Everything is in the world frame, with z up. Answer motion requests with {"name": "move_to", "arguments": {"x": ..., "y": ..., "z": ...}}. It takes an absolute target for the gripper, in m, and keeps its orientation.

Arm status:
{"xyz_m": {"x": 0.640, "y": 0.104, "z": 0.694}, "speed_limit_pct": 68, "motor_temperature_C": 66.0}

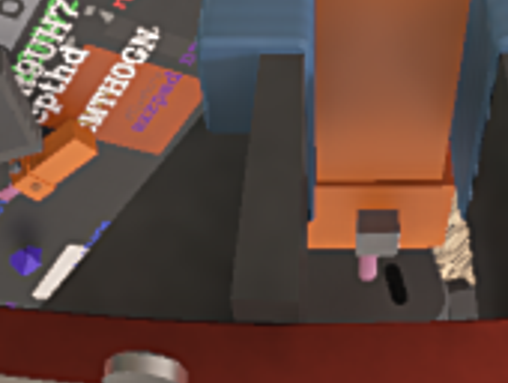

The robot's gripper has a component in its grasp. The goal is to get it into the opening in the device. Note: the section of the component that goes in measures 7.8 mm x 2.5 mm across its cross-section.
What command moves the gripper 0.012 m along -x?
{"name": "move_to", "arguments": {"x": 0.628, "y": 0.104, "z": 0.694}}
